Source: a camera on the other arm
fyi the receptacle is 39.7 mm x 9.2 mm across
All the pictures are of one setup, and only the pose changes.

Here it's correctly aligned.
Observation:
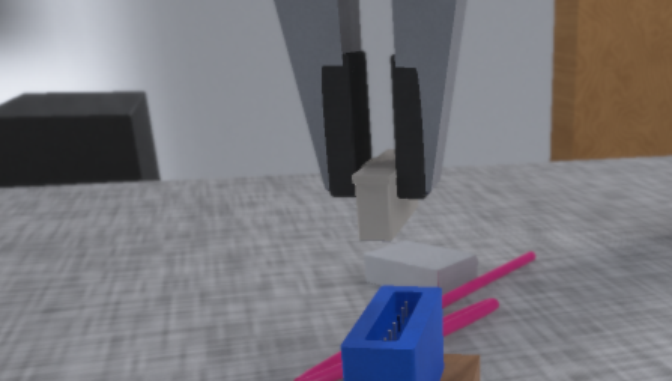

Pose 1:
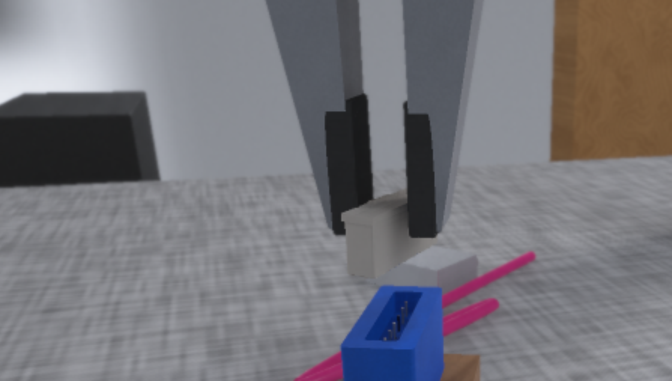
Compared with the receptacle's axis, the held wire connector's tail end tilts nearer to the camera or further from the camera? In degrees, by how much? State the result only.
0°

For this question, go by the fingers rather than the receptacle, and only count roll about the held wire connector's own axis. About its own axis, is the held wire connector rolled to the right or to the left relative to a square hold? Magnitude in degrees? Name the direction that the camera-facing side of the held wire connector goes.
left, 16°

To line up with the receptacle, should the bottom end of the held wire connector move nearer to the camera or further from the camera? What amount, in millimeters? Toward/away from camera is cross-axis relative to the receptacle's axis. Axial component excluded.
nearer, 3 mm

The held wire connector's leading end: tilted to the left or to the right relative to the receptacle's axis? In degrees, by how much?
left, 2°

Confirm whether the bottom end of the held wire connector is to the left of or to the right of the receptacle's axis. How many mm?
right, 1 mm
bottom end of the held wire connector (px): (395, 257)
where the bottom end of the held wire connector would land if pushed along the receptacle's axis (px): (398, 310)

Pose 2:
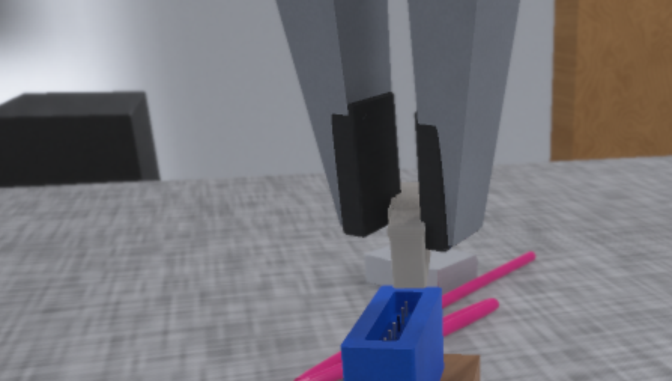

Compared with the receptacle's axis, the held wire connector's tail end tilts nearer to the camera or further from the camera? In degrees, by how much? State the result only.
nearer, 5°

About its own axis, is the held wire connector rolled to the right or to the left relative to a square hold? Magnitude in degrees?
right, 28°

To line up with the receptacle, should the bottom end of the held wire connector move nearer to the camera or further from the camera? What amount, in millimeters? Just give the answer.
further, 1 mm

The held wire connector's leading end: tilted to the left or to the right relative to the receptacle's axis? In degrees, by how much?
right, 1°

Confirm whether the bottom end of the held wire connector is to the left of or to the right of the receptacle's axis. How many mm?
right, 6 mm
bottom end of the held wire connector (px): (414, 260)
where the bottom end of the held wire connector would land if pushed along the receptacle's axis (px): (417, 315)

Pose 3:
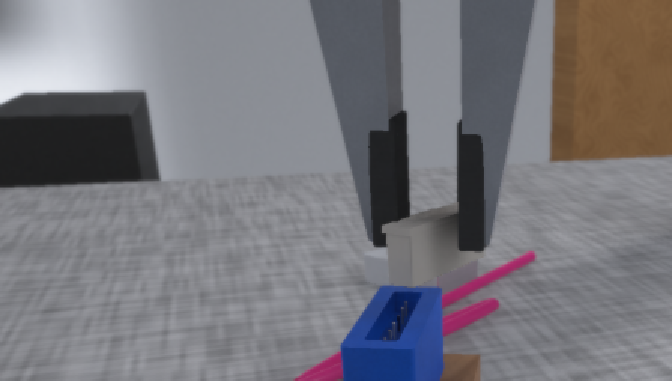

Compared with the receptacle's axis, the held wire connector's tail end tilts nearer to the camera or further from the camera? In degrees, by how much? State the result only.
further, 2°

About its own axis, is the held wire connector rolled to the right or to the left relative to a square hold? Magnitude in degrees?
left, 25°

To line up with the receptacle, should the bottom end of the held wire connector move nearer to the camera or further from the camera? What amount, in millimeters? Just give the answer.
nearer, 8 mm

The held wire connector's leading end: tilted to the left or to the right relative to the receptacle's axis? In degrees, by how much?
right, 1°

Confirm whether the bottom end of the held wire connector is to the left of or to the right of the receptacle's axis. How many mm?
right, 13 mm
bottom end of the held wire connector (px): (440, 269)
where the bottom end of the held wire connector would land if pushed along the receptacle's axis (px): (441, 303)

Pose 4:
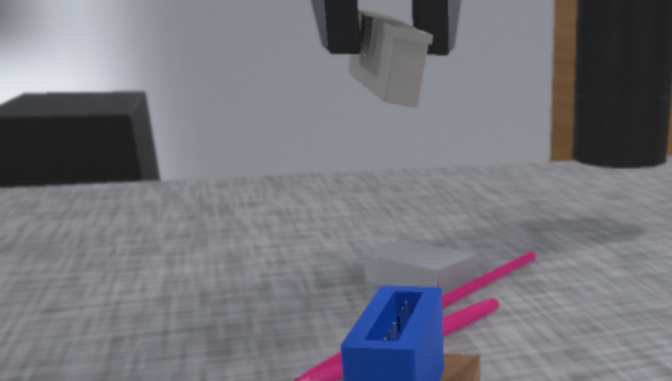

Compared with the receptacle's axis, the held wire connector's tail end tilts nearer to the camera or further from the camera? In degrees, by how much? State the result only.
nearer, 3°

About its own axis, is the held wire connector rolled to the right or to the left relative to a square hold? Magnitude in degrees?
right, 13°

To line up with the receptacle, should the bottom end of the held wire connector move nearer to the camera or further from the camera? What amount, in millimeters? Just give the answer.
further, 3 mm

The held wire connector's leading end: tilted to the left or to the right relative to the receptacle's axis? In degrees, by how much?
left, 12°

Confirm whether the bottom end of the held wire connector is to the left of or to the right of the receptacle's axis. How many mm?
left, 1 mm
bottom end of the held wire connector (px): (380, 89)
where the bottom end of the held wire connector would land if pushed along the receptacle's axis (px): (393, 318)

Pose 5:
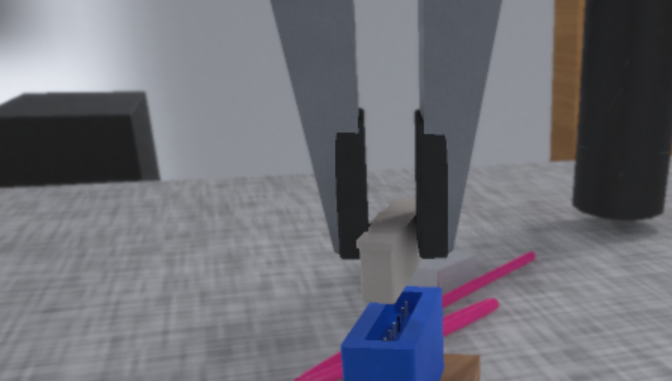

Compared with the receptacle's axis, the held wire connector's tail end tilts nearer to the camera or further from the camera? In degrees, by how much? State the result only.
nearer, 3°

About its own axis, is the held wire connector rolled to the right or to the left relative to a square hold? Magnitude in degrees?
left, 16°

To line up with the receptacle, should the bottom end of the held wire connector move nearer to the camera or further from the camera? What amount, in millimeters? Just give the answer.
further, 5 mm

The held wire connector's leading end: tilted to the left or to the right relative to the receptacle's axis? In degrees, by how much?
left, 1°

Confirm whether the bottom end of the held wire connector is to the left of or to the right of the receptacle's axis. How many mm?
right, 1 mm
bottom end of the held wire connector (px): (396, 276)
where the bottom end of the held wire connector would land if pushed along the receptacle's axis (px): (398, 320)

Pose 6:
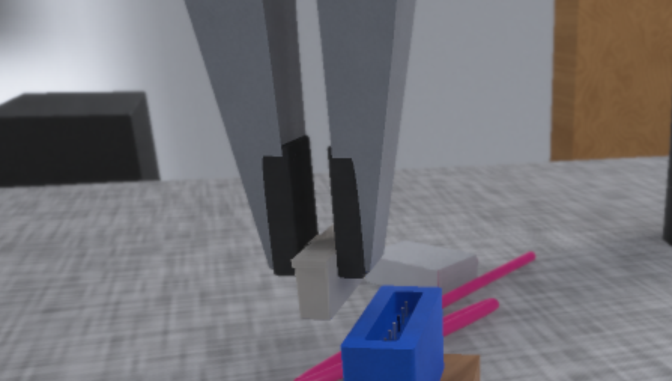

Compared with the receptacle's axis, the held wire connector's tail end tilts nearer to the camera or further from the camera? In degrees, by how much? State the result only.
0°

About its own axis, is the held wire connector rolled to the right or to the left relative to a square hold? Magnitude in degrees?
0°

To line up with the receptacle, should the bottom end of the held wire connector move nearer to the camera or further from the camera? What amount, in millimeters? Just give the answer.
nearer, 5 mm

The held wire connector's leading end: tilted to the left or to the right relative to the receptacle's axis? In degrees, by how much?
0°

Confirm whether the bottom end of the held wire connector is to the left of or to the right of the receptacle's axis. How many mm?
left, 16 mm
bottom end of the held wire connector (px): (336, 295)
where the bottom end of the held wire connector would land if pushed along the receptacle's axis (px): (337, 311)

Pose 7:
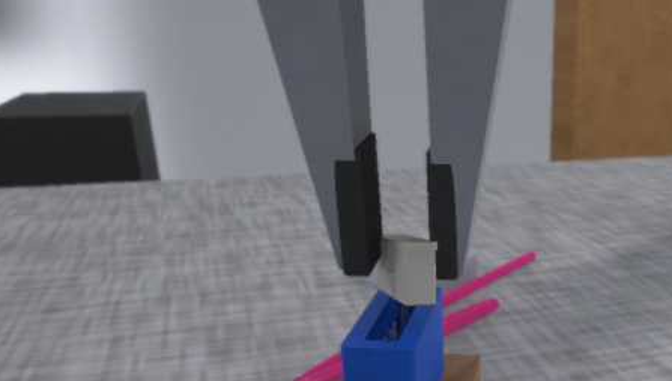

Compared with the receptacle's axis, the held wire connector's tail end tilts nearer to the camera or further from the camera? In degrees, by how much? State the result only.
further, 12°

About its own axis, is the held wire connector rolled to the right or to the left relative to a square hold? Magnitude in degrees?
right, 23°

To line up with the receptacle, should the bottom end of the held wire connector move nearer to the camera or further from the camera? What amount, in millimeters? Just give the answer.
0 mm

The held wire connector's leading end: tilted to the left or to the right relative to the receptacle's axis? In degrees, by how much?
left, 1°

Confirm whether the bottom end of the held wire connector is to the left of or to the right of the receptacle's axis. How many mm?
right, 3 mm
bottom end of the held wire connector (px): (405, 296)
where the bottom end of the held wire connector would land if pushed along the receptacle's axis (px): (406, 313)
